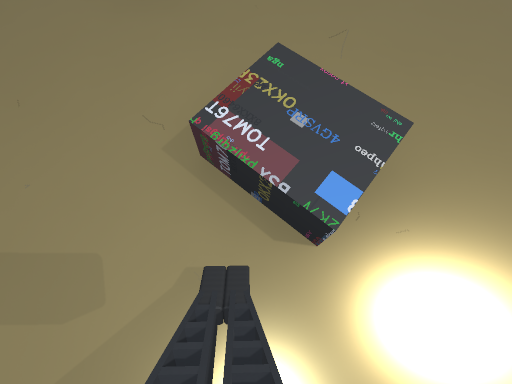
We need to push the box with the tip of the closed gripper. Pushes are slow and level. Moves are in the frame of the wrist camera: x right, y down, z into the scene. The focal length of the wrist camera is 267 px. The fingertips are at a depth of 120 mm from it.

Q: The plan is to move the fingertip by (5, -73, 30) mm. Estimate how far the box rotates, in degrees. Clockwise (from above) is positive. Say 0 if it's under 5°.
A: 30

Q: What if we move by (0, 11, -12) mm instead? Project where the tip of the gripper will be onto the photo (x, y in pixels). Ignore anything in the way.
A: (223, 309)

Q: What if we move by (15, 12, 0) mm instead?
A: (261, 300)
